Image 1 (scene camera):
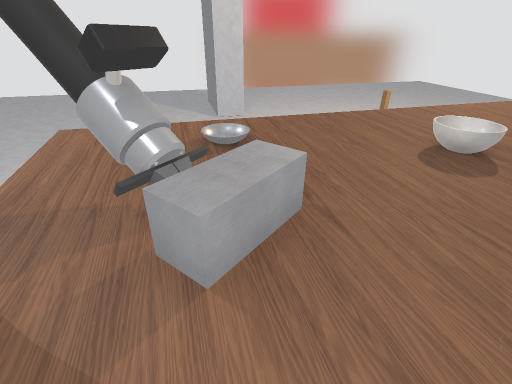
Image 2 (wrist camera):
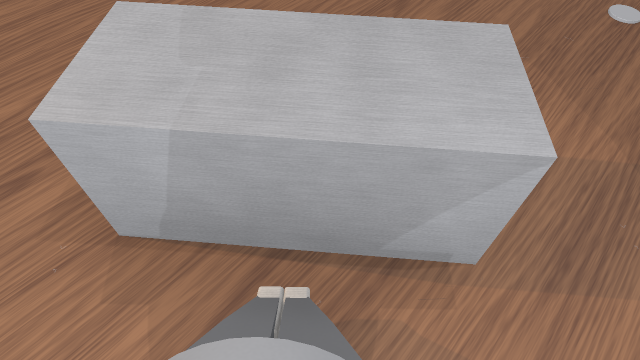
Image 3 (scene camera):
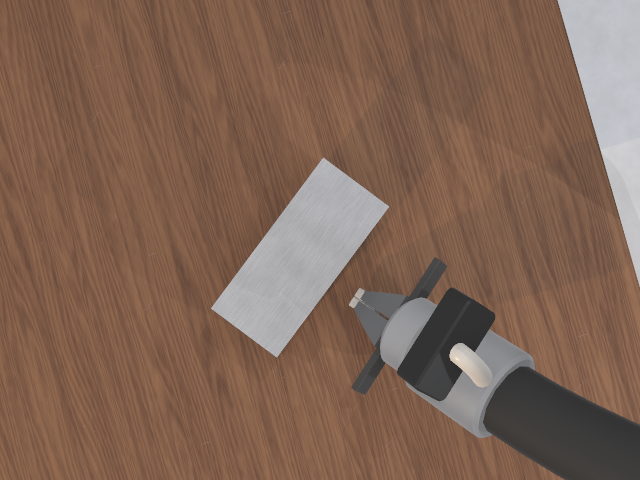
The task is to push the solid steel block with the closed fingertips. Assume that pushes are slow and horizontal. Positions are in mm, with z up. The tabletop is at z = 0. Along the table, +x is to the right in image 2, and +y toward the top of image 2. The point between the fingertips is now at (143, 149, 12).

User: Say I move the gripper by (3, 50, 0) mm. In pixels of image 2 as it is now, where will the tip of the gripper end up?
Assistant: (298, 180)

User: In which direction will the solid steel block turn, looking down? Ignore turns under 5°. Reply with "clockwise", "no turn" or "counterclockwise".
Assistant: no turn

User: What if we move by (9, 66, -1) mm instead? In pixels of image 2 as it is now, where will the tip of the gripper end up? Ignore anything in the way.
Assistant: (313, 153)

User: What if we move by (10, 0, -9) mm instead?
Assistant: (313, 310)

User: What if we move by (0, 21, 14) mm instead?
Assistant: (285, 224)
